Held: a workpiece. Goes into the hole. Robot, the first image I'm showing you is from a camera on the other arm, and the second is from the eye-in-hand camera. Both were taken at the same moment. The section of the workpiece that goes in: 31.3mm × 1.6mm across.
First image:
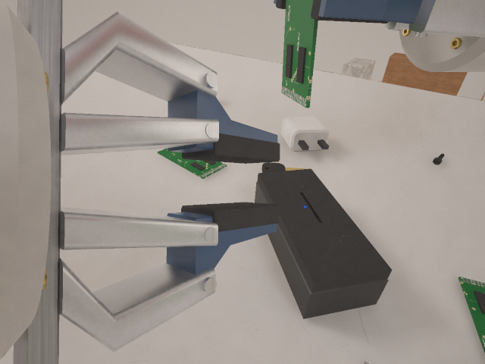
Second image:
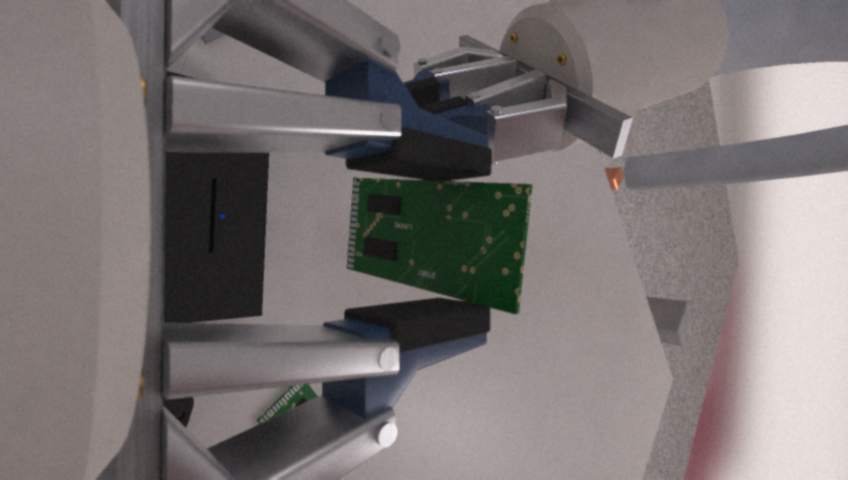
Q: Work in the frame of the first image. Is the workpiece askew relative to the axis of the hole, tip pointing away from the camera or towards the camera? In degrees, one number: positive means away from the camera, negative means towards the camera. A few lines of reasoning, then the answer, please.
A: If it were straight, the workpiece would be seen about 72° from end-on
It's seen about 76° from end-on
Its tail end leans 76 - 72 = 4° away from the camera, so its tip points towards the camera
So: -4
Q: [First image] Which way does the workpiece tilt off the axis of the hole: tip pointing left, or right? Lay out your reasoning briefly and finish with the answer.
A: Tip at (294, 99)
30 mm back along its center line: (299, 33)
If it were straight, that would be at (304, 34)
The difference has a component of 5.6 px left
At about 2.23 px/mm, that's 5.6 / 2.23 = 2.5 mm
Its tail end leans asin(2.5 / 30) = 5° that way, so its tip points right
So: Right
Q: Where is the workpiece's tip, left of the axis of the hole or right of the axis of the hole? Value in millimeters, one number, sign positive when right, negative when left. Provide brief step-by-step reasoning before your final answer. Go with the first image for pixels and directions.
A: Tip at (294, 99), hole at (310, 206)
Gap along the axis ≈ 70.9 mm
Pushed straight in, it lands at (277, 208)
Its miss has a component of 31.7 px left
Scale that way ≈ 1.57 px/mm
Offset = 31.7 / 1.57 = 20.2 mm
So: -20.2
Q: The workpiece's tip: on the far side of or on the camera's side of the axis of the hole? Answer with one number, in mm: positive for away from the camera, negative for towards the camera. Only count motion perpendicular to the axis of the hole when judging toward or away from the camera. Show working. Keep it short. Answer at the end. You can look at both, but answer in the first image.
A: The first image: tip at (294, 99), hole at (310, 206)
The second image: tip at (351, 223), hole at (212, 215)
Let g be the gap along the axis, d the offset away from the first image's camera, and s the offset to the right in the first image
s ≈ -20.2 mm
In the first image it looks 50.6 mm out along the axis: 0.8 g + 0.6 d + 0.04 s = 50.6
In the second image it looks 4.0 mm across the axis (down is positive): 0.83 d - 0.56 s = 4.0
Solving: g = 70.9 mm, d = -8.8 mm
So: -8.8
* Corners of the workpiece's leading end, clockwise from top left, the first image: (281, 93), (284, 92), (309, 108), (306, 108)
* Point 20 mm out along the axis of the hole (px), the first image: (316, 181)
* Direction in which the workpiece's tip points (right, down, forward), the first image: [0.02, 0.87, 0.50]
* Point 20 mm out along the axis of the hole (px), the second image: (230, 215)
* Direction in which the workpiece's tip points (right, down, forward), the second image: [-0.73, -0.12, 0.67]
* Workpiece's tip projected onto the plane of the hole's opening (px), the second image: (263, 223)
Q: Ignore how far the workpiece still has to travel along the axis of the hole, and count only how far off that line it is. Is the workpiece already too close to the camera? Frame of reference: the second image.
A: No
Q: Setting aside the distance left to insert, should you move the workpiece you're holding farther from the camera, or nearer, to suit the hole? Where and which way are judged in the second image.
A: Nearer
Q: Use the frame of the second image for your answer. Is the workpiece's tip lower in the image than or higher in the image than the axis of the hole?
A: Lower
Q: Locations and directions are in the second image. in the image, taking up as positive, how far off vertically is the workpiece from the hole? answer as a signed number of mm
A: -3.4 mm
